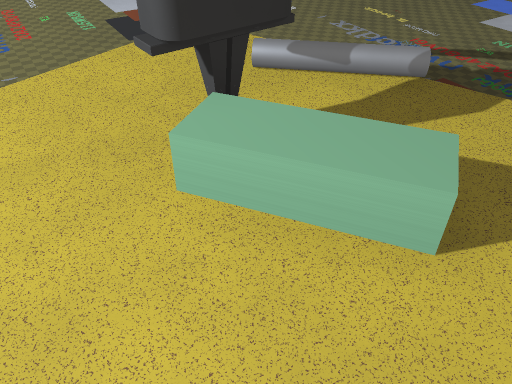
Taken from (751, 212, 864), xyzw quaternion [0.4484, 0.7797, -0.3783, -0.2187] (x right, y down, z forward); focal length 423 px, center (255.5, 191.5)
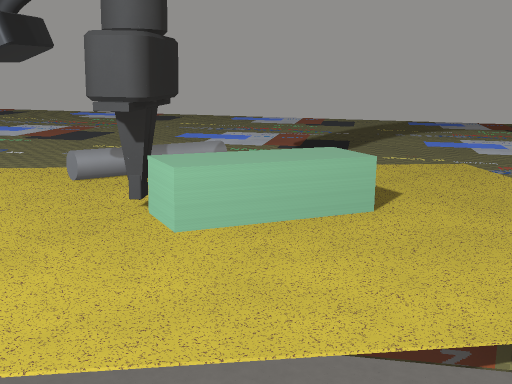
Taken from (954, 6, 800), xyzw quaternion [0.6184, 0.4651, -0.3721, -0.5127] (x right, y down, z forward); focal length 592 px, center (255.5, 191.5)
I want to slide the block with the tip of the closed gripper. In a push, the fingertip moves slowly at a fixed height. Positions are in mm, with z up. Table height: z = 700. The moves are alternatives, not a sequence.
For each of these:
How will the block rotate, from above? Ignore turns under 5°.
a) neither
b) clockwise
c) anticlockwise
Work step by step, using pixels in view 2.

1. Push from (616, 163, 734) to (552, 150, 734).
Center of mass: (263, 184)
Path: (336, 179) to (283, 164)
Looking along the push, its line passes 15 mm right of the center of mass.
Pushing on the right turns it counterclockwise.
Answer: c

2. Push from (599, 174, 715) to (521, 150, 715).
Center of mass: (263, 184)
Path: (339, 202) to (270, 183)
Looking along the push, its line passes 24 mm right of the center of mass.
Pushing on the right turns it counterclockwise.
Answer: c
